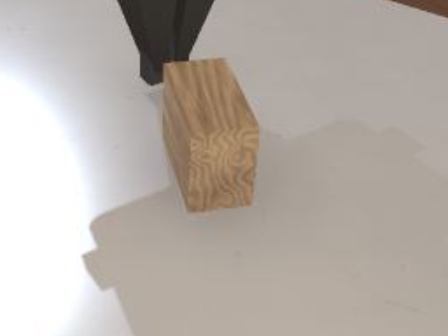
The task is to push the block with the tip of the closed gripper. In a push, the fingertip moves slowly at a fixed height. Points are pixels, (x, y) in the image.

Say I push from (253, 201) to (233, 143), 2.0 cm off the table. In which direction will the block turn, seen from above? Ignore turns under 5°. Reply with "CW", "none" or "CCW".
CCW
